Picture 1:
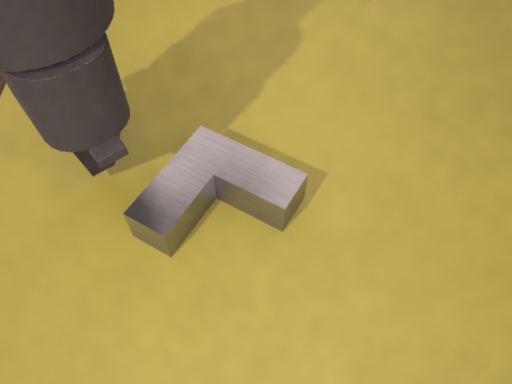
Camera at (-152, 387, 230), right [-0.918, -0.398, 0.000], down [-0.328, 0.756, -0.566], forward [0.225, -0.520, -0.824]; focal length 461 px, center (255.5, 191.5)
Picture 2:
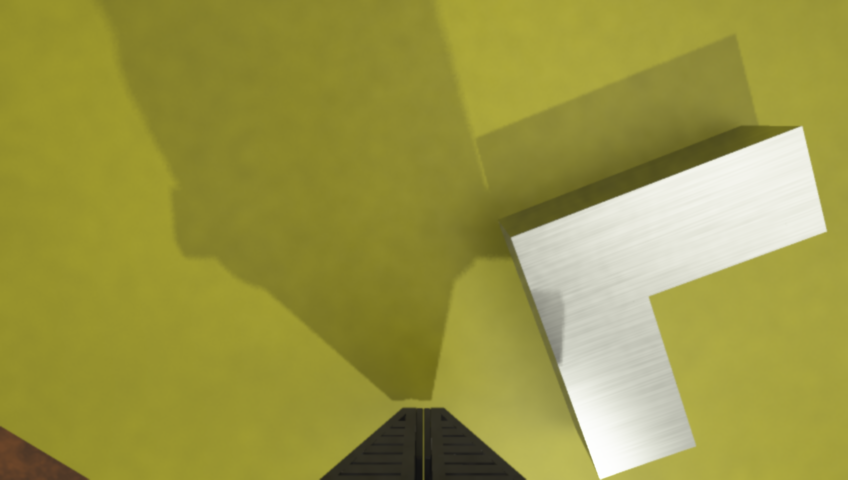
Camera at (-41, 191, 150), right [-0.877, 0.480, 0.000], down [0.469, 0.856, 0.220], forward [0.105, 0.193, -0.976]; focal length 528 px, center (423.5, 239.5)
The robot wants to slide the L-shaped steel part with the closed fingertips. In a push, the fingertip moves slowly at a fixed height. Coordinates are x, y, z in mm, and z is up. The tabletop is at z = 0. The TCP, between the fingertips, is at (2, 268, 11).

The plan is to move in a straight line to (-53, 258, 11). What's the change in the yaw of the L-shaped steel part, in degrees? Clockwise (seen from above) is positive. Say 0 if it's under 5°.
0
